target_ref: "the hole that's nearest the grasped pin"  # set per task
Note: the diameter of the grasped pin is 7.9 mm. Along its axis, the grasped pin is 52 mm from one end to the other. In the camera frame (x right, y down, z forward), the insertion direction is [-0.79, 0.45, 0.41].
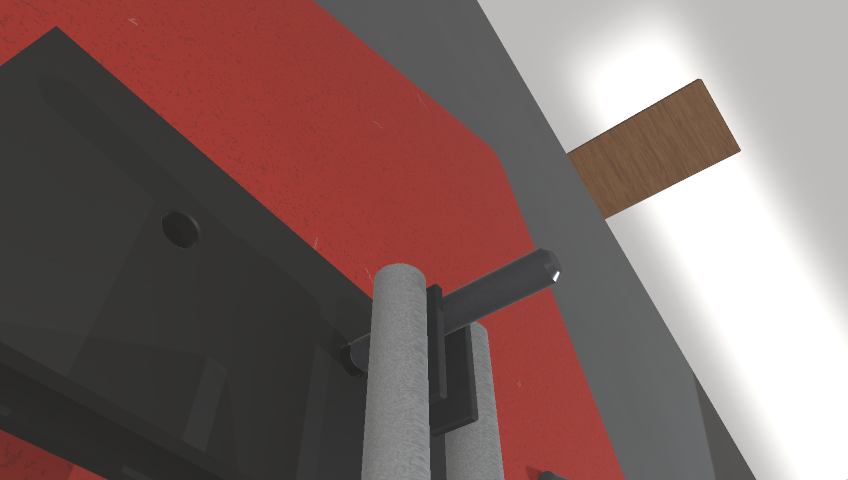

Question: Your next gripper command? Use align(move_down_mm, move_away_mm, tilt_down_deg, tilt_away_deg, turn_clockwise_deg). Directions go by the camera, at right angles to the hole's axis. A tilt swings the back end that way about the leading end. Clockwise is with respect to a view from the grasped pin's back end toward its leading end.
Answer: align(0.0, 0.0, 0, 0, 0)
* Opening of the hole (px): (352, 359)
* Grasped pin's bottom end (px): (357, 357)
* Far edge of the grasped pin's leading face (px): (363, 355)
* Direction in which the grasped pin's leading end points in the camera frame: [-0.80, 0.45, 0.41]
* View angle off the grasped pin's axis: 55°
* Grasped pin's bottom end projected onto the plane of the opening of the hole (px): (352, 360)
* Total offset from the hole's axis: 0.1 mm
